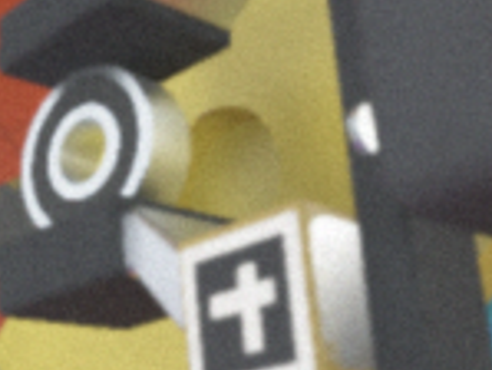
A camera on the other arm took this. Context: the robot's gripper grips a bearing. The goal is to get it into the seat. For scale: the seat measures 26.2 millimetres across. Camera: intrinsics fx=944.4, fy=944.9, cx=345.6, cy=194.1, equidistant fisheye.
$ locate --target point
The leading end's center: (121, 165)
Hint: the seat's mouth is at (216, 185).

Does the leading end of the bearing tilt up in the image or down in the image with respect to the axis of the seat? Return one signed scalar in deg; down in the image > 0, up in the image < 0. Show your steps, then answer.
Leading end at (121, 165)
10 mm back along its center line: (72, 147)
If it were straight, that would be at (68, 149)
The difference has a component of 2.4 px up in the image
At about 7.4 px/mm, that's 2.4 / 7.4 = 0.3 mm
Its tail end leans asin(0.3 / 10) = 2° that way, so its leading end points down in the image
Final answer: 2

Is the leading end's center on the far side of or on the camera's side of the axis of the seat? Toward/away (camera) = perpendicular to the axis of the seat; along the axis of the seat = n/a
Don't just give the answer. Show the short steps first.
Leading end at (121, 165), seat at (216, 185)
Gap along the axis ≈ 23.4 mm
Pushed straight in, it lands at (228, 196)
Its miss has a component of 14.9 px towards the camera
Scale that way ≈ 4.48 px/mm
Offset = 14.9 / 4.48 = 3.3 mm
Final answer: camera's side
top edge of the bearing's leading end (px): (149, 81)
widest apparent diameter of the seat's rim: 160 px
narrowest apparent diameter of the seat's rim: 116 px
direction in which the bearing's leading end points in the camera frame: [0.50, 0.21, 0.84]
